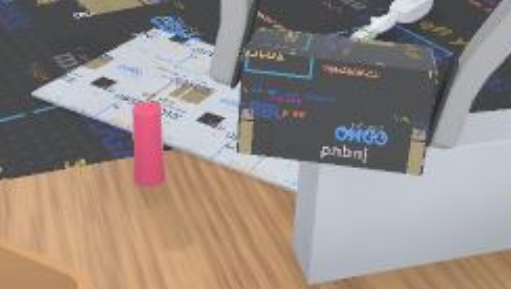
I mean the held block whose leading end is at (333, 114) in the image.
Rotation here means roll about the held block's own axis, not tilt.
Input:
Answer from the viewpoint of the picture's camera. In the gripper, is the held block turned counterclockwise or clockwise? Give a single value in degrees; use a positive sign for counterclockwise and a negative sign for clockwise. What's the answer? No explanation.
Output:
10.3

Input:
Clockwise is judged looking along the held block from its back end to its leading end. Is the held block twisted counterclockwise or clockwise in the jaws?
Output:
Clockwise

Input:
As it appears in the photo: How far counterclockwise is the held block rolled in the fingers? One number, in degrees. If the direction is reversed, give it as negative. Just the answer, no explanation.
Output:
10.3

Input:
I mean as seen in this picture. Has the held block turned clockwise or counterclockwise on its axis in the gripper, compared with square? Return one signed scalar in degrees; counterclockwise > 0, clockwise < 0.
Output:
10.3
